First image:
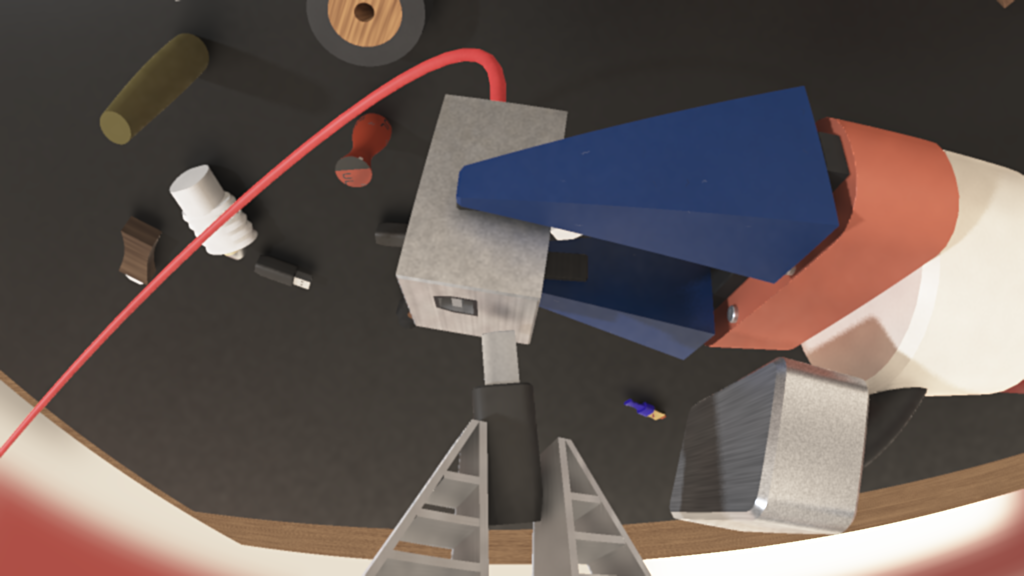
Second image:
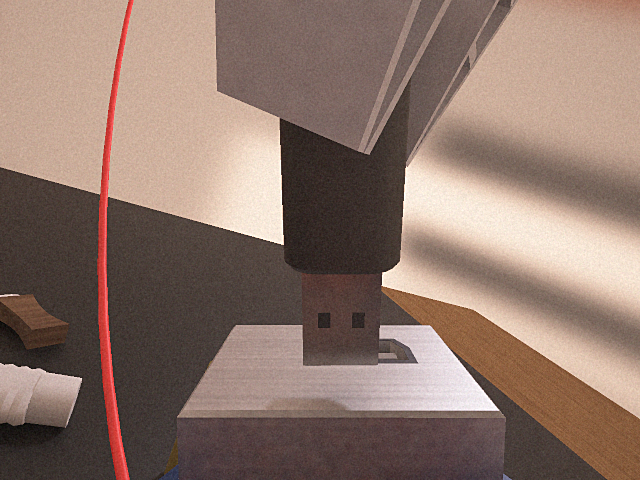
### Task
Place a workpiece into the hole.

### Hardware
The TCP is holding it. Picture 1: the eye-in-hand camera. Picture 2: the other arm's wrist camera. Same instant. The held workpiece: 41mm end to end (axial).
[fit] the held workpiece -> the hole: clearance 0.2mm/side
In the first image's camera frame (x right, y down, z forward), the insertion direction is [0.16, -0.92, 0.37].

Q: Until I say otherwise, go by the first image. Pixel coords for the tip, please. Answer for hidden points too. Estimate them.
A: (497, 336)
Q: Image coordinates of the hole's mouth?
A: (456, 305)
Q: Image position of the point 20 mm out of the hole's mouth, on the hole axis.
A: (438, 393)
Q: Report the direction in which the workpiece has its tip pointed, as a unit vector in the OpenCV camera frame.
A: [-0.08, -0.93, 0.36]
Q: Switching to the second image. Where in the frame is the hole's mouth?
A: (373, 350)
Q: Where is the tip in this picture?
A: (339, 347)
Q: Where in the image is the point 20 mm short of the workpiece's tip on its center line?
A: (341, 175)
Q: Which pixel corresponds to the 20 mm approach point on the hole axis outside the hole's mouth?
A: (375, 204)
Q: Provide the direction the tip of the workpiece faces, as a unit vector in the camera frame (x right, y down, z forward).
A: [0.00, 0.94, 0.34]
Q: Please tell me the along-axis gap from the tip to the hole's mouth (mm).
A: 3.9 mm
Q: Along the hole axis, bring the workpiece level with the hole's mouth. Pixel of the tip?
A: (338, 380)
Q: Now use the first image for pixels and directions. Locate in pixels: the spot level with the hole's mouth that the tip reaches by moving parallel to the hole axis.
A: (500, 319)
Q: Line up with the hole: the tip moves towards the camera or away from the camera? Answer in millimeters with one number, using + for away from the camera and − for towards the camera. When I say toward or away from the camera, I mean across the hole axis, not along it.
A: -4.3
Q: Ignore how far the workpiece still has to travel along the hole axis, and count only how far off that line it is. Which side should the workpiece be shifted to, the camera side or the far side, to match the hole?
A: The camera side, 4.3 mm.
